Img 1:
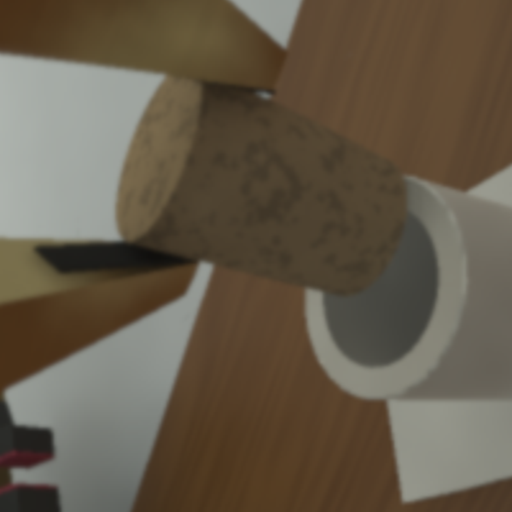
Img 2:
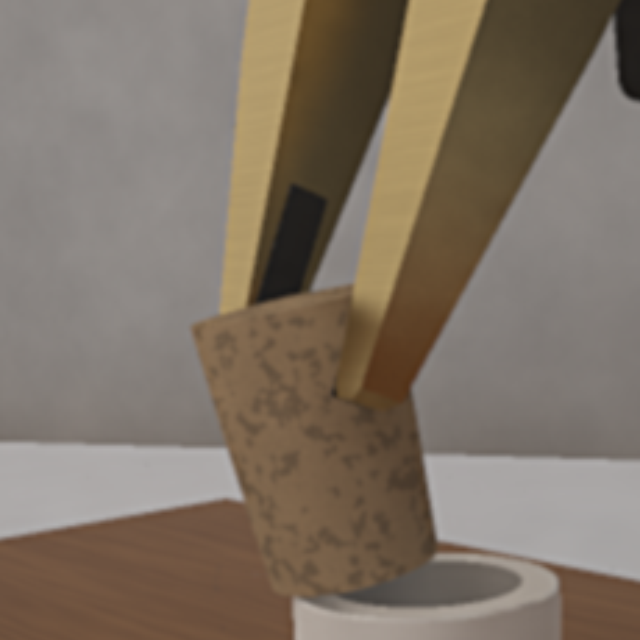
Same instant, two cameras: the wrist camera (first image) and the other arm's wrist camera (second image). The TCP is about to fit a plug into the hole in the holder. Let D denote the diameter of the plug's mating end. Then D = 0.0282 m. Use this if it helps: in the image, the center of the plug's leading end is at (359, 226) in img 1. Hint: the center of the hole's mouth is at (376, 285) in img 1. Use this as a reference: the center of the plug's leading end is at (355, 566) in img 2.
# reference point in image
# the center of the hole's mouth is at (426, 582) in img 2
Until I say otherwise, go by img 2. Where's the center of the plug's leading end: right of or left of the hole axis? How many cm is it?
Left, 1.06 cm

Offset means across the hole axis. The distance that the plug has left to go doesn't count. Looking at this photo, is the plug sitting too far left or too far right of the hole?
It's sitting too far left.

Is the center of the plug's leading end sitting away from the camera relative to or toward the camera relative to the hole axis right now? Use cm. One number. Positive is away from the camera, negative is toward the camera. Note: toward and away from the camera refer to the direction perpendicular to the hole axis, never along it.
0.21

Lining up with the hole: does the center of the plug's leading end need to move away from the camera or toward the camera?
Toward

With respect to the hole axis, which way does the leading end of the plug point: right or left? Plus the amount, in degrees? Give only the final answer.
Right, 10 deg

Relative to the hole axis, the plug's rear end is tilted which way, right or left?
Left

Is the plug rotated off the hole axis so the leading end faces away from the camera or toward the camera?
Away

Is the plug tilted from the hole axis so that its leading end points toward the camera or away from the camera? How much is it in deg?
Away, 2 deg
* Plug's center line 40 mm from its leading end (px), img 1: (158, 151)
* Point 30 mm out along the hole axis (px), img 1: (237, 263)
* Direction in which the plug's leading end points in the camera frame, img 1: [0.86, 0.31, 0.40]
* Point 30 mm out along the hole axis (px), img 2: (418, 383)
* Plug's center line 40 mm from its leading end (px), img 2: (292, 306)
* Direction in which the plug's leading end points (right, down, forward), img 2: [0.22, 0.95, 0.23]
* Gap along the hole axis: 0.25 cm
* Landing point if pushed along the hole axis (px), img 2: (356, 582)
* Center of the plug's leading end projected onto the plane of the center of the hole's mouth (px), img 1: (369, 228)

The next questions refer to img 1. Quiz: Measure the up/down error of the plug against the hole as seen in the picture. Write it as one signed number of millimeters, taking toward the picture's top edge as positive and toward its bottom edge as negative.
+9.8 mm

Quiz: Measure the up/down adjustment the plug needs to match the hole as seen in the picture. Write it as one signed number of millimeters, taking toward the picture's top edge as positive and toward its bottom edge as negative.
-9.8 mm

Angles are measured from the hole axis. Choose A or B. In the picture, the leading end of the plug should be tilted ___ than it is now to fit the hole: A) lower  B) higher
B

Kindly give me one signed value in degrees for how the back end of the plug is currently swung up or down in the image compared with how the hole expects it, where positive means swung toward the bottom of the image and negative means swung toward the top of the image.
-7°

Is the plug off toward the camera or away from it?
away
